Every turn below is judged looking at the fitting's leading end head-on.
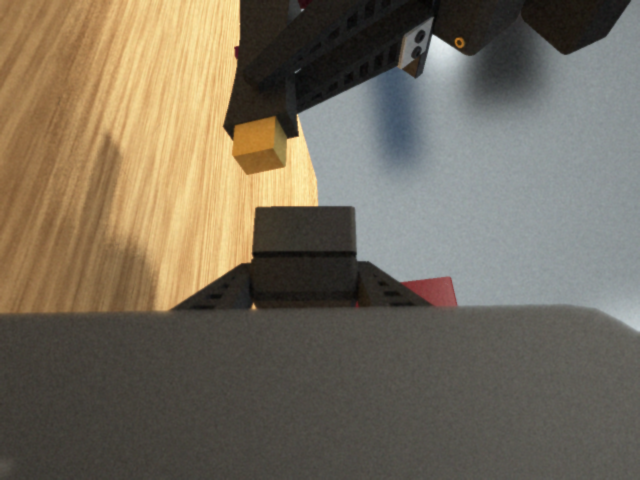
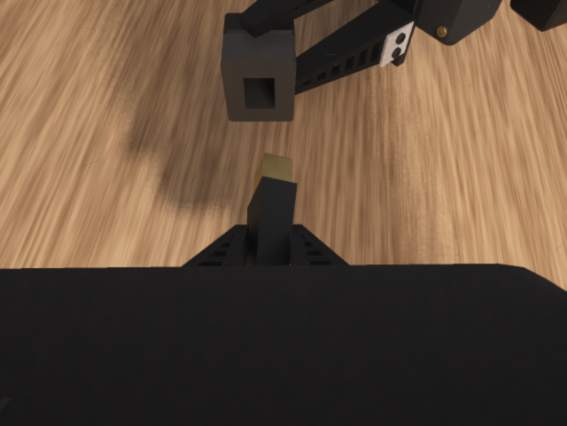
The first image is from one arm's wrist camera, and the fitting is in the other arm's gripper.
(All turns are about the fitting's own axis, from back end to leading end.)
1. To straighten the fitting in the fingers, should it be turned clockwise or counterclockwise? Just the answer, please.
clockwise

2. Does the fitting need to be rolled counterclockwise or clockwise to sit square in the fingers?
clockwise

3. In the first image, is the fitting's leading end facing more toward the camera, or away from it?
toward
